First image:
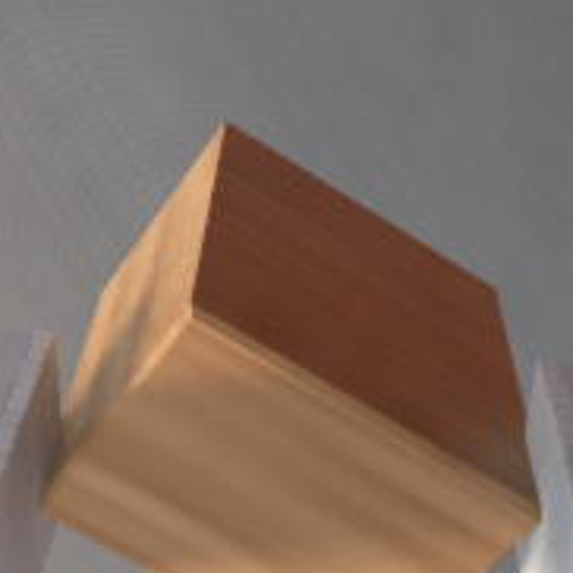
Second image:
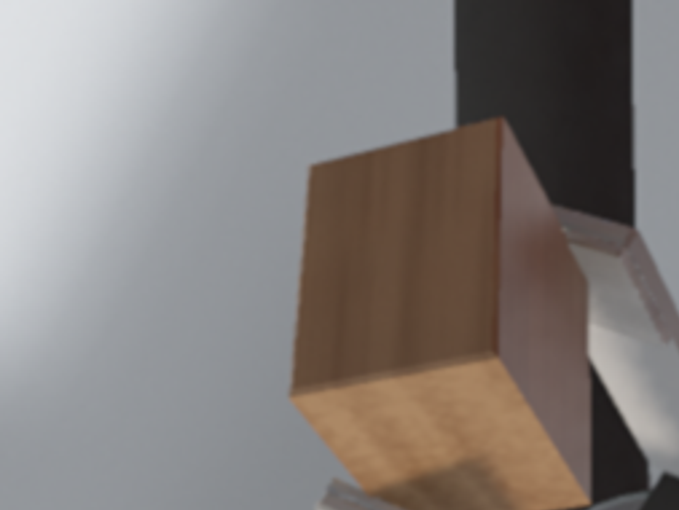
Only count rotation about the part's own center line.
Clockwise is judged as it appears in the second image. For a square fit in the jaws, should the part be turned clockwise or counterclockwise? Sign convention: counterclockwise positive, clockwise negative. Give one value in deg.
-32
